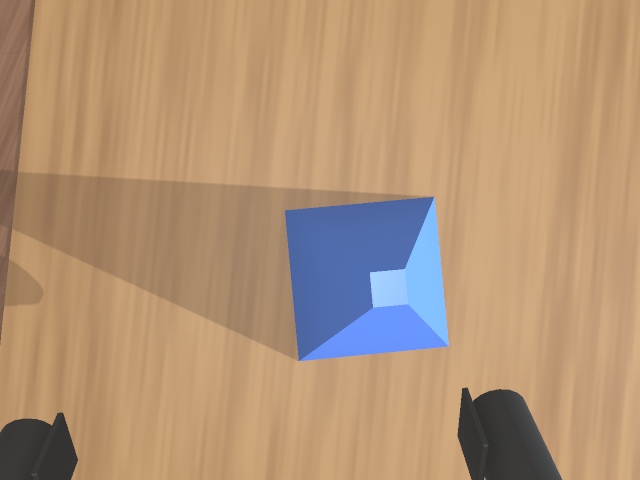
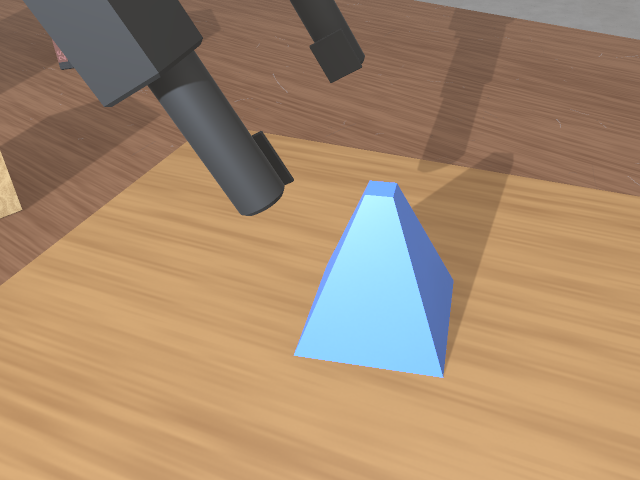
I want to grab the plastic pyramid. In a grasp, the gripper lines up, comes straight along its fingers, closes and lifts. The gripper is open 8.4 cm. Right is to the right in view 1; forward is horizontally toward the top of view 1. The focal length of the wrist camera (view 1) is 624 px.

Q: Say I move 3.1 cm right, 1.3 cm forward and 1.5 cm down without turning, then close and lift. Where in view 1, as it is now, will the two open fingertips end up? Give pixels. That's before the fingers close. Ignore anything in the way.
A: (224, 360) and (569, 340)

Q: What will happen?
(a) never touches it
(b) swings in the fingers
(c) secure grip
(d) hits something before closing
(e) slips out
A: a

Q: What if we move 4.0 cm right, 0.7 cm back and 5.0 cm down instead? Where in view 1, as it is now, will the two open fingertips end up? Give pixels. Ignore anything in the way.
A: (269, 409) and (549, 391)

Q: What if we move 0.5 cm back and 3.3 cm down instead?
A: (116, 417) and (429, 398)

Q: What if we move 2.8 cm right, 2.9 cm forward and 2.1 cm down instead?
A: (216, 293) and (547, 274)
